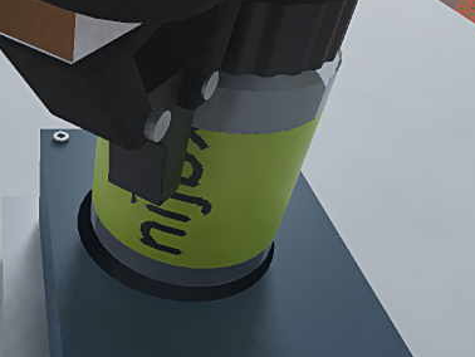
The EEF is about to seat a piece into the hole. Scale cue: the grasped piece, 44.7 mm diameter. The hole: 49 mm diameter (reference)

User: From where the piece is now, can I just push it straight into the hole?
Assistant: Yes. It's lined up and straight, so push it straight in.
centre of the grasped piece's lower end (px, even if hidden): (180, 224)
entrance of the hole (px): (176, 225)
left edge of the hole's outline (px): (80, 204)
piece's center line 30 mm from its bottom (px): (204, 121)
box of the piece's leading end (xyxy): [98, 174, 261, 285]
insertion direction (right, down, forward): [-0.10, 0.74, 0.67]

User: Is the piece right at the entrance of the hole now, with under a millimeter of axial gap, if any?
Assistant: yes
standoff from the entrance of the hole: 0.2 mm
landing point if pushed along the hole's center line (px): (180, 224)
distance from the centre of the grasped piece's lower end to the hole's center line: 1.1 mm
